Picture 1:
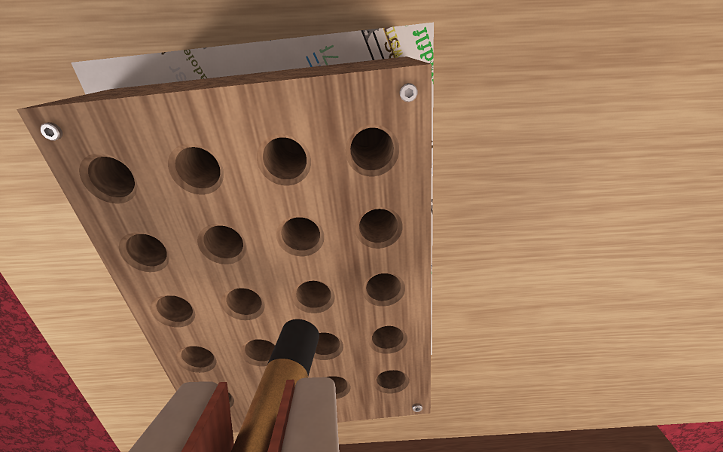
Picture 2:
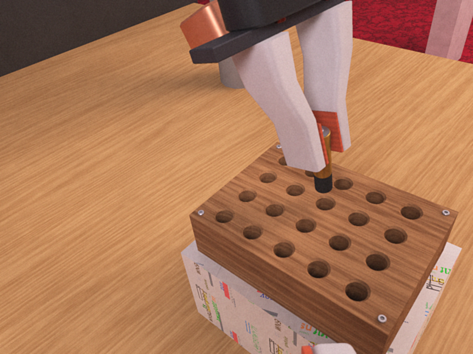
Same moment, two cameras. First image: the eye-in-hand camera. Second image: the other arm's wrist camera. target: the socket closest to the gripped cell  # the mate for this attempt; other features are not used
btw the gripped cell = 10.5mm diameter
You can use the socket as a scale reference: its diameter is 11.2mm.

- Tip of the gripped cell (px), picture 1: (301, 332)
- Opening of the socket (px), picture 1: (313, 297)
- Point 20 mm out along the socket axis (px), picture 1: (307, 347)
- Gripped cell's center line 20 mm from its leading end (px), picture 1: (278, 397)
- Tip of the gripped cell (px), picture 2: (323, 187)
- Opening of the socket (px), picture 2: (324, 202)
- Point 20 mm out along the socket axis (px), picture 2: (326, 178)
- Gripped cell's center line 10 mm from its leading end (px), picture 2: (322, 175)
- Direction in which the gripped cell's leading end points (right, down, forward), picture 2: [0.20, 0.68, 0.71]
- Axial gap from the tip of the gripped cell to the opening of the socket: 15 mm
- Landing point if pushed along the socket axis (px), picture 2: (322, 204)
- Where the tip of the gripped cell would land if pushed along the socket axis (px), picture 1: (306, 297)
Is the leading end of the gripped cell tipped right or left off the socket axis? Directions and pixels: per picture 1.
Right
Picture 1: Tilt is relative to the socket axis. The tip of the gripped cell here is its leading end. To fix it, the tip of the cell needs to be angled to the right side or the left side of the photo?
It needs to be angled to the left side.
